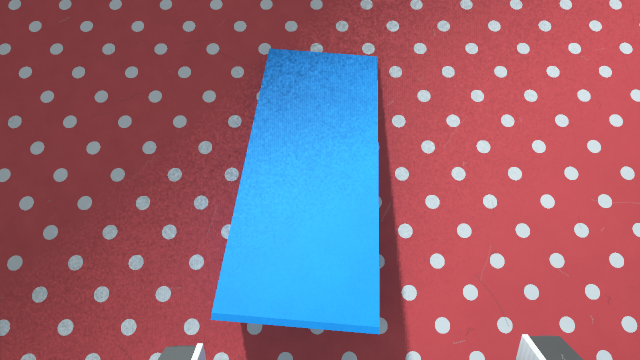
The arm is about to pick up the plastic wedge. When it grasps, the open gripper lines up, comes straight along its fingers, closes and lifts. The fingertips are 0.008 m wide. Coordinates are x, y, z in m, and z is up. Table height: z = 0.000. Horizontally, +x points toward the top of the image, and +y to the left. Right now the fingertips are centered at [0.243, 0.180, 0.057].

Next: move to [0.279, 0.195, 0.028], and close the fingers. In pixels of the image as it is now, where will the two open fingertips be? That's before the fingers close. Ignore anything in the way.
[197, 216] and [412, 211]

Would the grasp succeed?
No

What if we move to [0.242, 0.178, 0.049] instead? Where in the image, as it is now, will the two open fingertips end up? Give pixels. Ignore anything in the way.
[224, 347] and [507, 339]

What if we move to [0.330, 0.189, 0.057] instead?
[198, 32] and [448, 27]

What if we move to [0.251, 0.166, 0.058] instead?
[267, 319] and [574, 311]
